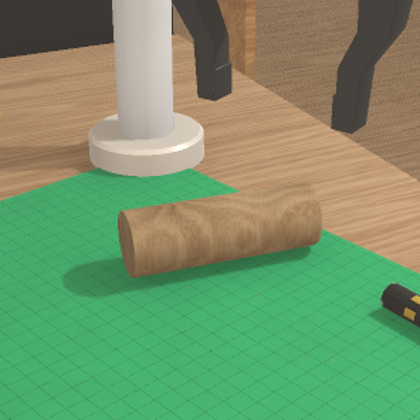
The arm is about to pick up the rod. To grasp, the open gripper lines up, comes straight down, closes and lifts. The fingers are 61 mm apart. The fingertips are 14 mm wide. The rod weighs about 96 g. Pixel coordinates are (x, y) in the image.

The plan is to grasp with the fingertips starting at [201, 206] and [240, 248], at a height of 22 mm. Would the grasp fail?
No
